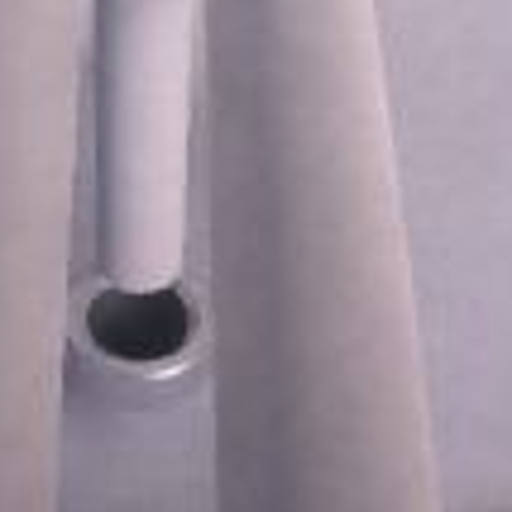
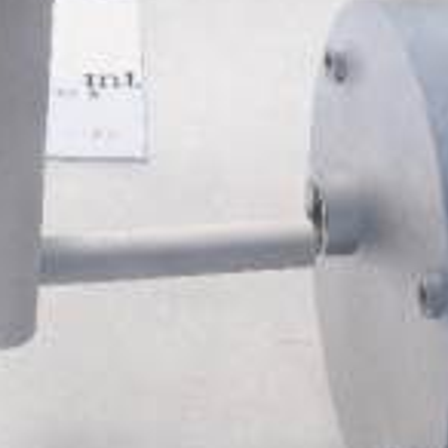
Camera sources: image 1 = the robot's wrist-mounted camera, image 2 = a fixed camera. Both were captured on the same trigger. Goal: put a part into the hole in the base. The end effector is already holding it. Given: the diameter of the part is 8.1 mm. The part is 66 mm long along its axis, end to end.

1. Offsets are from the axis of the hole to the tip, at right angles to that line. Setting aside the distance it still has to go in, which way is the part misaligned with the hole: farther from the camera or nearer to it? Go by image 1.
Farther
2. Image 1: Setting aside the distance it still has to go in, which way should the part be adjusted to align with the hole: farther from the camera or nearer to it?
Nearer
